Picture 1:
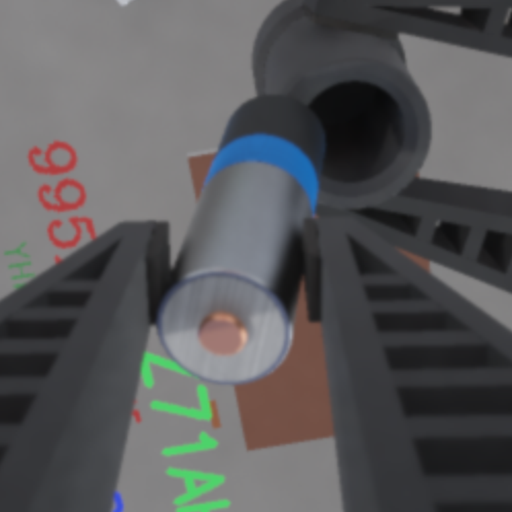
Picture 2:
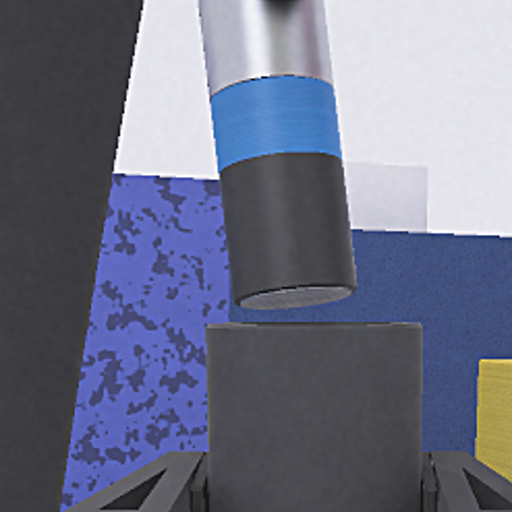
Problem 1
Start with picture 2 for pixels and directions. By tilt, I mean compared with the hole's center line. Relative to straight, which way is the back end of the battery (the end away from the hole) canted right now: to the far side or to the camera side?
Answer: Far side
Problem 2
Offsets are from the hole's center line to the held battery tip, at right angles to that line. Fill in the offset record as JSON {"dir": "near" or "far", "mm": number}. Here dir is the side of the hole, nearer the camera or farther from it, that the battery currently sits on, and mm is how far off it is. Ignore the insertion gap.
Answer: {"dir": "far", "mm": 11.3}
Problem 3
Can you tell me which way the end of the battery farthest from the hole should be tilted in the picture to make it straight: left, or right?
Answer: Right
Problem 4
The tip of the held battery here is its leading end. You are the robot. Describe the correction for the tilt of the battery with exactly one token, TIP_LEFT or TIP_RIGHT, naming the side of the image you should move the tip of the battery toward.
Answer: TIP_LEFT
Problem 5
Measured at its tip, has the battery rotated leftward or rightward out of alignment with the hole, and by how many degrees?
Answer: Rightward, 6°
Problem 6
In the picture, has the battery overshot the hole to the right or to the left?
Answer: It has overshot to the left.
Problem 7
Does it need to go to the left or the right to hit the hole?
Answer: right
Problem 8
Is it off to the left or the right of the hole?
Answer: left
